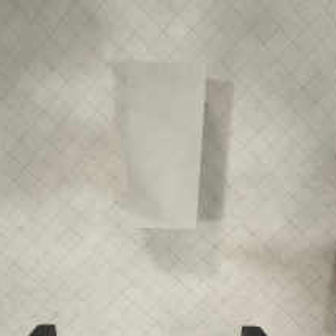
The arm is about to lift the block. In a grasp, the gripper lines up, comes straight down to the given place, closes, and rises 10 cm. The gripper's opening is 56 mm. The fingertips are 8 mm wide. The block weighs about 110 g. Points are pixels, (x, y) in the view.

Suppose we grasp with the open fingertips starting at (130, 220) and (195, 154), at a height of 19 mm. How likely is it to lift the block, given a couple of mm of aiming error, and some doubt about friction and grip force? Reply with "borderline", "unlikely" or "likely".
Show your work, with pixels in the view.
Way in: a finger hits the block at (201, 148).
Answer: unlikely
